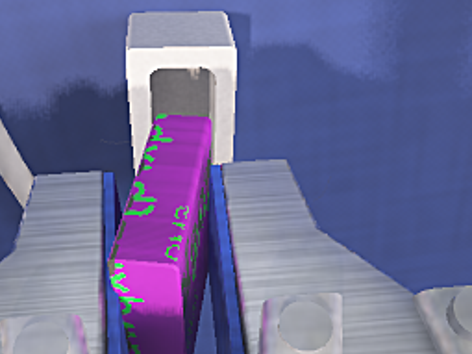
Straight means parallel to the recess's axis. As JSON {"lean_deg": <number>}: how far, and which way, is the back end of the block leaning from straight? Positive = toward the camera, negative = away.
{"lean_deg": -7.1}

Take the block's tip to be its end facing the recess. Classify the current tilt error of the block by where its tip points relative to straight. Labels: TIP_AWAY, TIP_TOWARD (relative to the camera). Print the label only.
TIP_TOWARD

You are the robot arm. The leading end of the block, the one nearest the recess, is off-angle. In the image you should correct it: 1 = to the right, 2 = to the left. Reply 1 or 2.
2

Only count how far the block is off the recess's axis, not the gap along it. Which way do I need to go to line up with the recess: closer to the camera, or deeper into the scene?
Deeper into the scene.

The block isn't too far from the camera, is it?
No, it isn't.

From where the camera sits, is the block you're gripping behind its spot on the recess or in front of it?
In front
